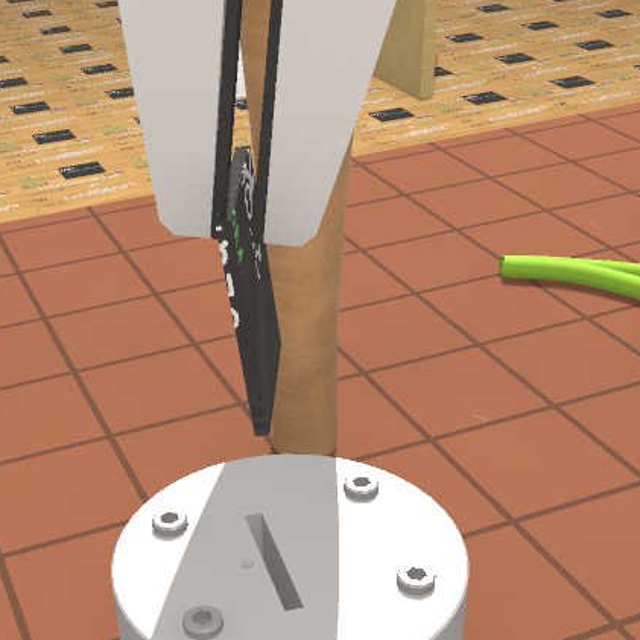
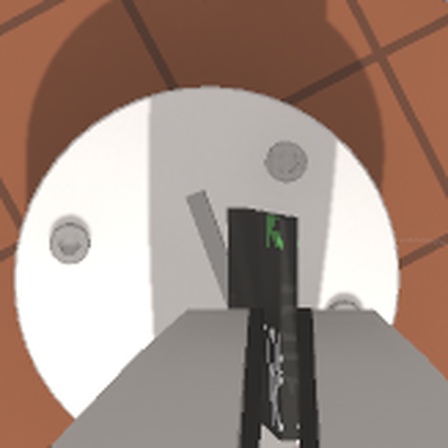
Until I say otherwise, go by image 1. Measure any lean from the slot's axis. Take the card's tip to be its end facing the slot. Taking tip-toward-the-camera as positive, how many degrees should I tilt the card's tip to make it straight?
2 degrees

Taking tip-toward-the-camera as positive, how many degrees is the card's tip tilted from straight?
-2 degrees

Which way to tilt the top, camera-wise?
Away from the camera.

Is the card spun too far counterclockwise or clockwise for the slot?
Clockwise

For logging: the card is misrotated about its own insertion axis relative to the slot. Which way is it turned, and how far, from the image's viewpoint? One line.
clockwise 20 degrees

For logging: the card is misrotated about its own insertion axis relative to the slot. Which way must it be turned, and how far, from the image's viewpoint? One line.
counterclockwise 20 degrees

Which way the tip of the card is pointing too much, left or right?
It points too much to the right.
